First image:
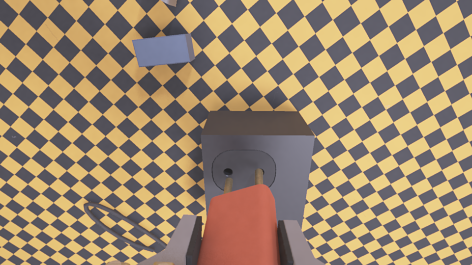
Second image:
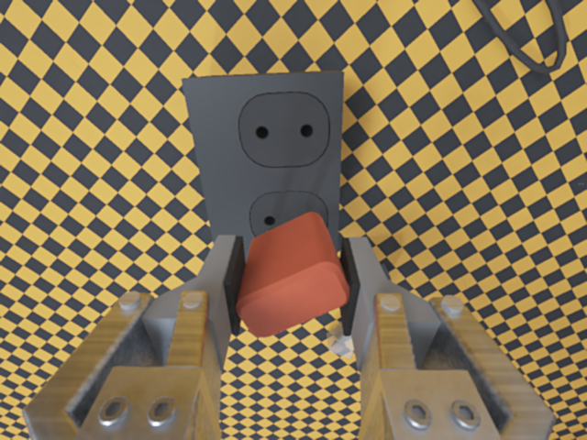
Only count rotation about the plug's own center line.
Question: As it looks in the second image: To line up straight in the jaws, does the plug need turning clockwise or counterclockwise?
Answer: clockwise
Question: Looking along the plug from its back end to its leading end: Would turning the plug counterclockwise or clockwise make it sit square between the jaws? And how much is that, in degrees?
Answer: clockwise, 27 deg
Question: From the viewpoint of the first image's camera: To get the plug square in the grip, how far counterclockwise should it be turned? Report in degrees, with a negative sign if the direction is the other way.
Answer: -27
